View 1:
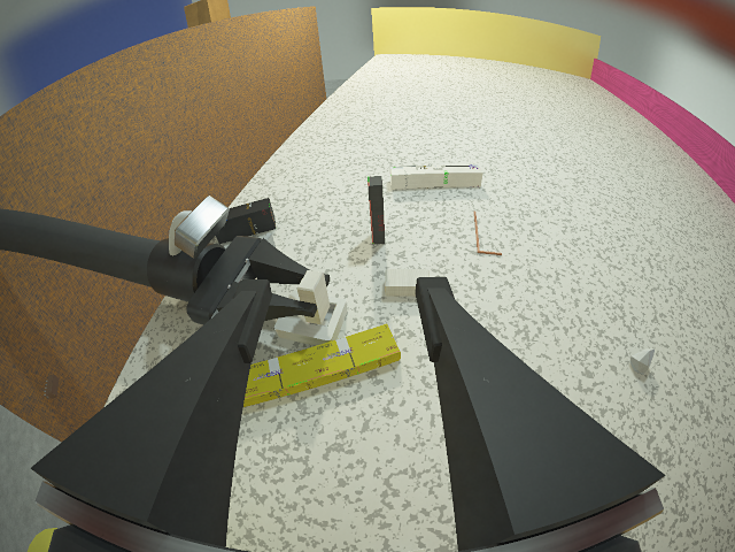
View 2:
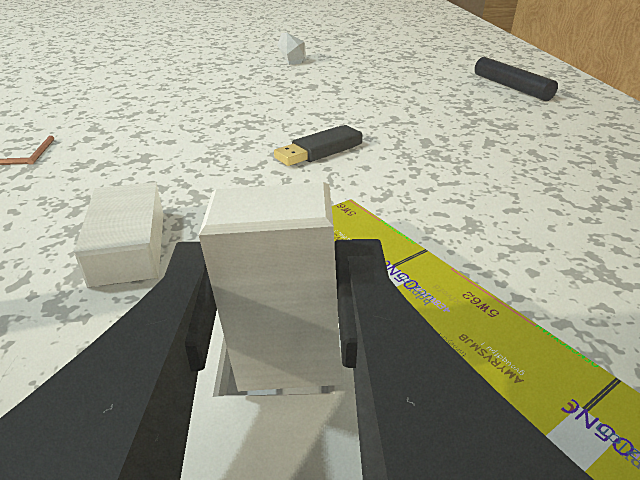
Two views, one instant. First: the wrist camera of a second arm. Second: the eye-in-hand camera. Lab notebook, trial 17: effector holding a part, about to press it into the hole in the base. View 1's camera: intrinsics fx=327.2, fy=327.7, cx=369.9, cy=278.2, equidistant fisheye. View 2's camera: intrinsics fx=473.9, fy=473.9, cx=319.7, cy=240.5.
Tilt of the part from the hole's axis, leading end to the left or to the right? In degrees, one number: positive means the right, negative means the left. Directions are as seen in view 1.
-2
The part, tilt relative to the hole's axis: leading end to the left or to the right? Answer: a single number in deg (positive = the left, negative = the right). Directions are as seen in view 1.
2
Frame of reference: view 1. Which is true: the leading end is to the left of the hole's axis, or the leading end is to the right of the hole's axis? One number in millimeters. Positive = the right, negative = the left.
-4.3
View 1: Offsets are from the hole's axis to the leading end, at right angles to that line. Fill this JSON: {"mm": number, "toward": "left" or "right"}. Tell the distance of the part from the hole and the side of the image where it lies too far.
{"mm": 4.3, "toward": "left"}
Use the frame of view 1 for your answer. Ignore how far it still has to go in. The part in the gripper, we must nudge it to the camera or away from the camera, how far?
Away from the camera, 1.6 mm.
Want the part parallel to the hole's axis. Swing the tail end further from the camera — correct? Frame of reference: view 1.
No
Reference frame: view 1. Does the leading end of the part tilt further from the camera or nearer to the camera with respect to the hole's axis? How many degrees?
Nearer, 3°
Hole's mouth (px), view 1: (322, 313)
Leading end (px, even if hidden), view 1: (318, 314)
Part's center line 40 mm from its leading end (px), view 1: (311, 283)
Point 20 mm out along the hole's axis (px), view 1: (318, 299)
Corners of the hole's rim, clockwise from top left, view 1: (318, 300), (336, 304), (327, 325), (309, 322)
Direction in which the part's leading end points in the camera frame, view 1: [0.04, 0.72, 0.69]
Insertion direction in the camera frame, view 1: [0.06, 0.68, 0.73]
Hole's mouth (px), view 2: (275, 361)
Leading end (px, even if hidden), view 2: (290, 365)
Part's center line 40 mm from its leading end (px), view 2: (270, 221)
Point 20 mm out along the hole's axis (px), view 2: (271, 299)
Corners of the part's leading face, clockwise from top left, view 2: (249, 347), (333, 342), (336, 384), (244, 389)
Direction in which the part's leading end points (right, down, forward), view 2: [0.06, 0.81, 0.58]
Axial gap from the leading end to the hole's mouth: 1.8 mm
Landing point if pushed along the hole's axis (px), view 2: (291, 370)
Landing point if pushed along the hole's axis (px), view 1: (318, 315)
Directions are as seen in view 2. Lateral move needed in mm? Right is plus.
-3.5 mm
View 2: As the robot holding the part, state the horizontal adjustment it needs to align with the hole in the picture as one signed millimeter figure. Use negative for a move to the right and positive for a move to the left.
+3.5 mm
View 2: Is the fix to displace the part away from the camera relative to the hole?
Yes
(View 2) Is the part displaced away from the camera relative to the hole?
No
